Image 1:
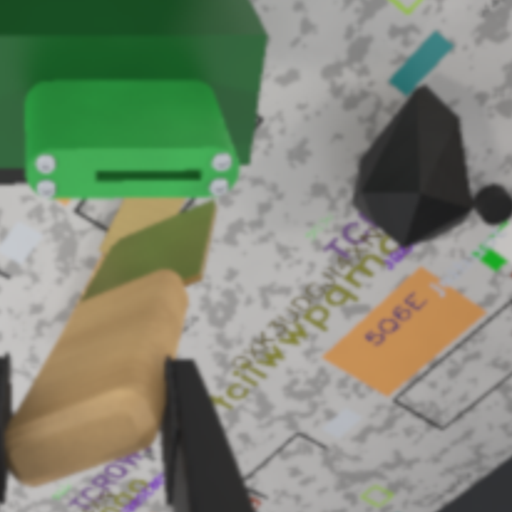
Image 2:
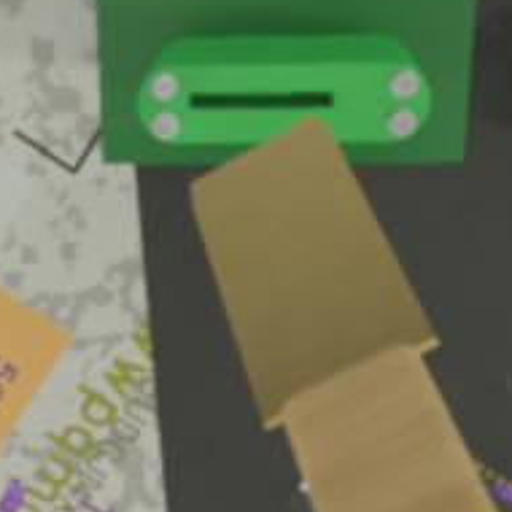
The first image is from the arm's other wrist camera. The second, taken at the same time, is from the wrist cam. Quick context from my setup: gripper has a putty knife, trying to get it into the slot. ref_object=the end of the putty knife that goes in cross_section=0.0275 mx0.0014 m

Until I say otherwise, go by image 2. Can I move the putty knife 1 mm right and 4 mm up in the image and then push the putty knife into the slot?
Not yet. Swing the putty knife's back end 13° left and 17° up in the image, pivoting on its tip. Turn it 27° clockwise, as seen from its back end. Then make that move, and slide it straight in.
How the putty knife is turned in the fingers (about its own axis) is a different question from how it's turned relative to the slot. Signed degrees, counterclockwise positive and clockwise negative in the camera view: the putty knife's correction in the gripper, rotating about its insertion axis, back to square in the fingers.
-26°
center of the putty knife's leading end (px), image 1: (166, 220)
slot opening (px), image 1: (149, 175)
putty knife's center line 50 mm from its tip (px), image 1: (143, 276)
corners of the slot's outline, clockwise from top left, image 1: (95, 171), (202, 169), (201, 180), (95, 181)
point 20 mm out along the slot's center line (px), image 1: (157, 213)
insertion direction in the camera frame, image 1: [-0.06, -0.67, 0.74]
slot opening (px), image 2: (261, 100)
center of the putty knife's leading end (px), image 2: (253, 150)
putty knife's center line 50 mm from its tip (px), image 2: (319, 310)
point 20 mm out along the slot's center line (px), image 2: (260, 119)
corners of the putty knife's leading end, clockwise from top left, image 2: (192, 182), (313, 114), (314, 117), (194, 184)
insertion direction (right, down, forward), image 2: [0.08, -0.46, 0.89]
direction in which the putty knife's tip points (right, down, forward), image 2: [-0.15, -0.69, 0.70]
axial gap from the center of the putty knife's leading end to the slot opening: 30 mm
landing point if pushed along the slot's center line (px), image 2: (255, 120)
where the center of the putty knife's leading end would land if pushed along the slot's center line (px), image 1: (153, 163)
